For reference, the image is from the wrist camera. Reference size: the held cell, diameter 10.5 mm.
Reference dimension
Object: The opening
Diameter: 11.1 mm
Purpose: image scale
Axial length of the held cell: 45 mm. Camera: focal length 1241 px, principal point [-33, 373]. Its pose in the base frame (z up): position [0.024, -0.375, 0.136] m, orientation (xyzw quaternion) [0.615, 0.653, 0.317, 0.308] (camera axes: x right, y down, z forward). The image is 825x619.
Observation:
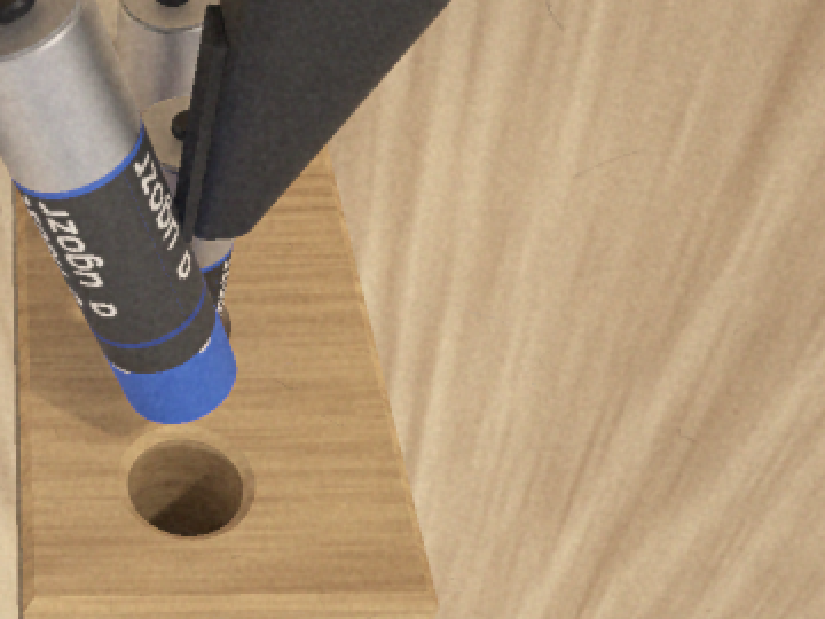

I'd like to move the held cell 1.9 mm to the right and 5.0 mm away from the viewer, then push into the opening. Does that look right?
No. That move goes the wrong way. Swing the held cell's rear end 19° to the right and 5° away from the viewer, pivoting on its tip. Shift the held cell 1.9 mm to the right and 5.0 mm toward the viewer. Then guide it straight in.
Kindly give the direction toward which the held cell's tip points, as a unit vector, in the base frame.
[0.90, 0.43, -0.01]
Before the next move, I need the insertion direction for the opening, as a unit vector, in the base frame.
[0.99, 0.10, 0.00]
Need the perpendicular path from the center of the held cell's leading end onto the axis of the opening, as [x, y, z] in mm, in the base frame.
[-0.1, 0.8, 5.3]
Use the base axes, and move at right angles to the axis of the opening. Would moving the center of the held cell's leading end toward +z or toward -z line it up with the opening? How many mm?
+z, 5.3 mm
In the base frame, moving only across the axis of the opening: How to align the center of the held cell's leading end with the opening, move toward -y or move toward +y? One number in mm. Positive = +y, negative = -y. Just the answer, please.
+0.8
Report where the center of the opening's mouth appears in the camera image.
[186, 480]
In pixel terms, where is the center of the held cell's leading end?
[181, 378]
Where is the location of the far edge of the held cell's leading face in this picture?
[186, 334]
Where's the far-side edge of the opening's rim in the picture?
[192, 434]
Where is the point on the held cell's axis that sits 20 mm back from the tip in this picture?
[117, 239]
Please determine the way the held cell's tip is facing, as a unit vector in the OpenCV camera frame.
[0.38, 0.56, 0.73]
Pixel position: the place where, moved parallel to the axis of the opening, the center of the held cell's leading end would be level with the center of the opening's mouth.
[172, 435]
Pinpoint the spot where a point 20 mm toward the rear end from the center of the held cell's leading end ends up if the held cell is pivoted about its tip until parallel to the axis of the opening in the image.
[202, 226]
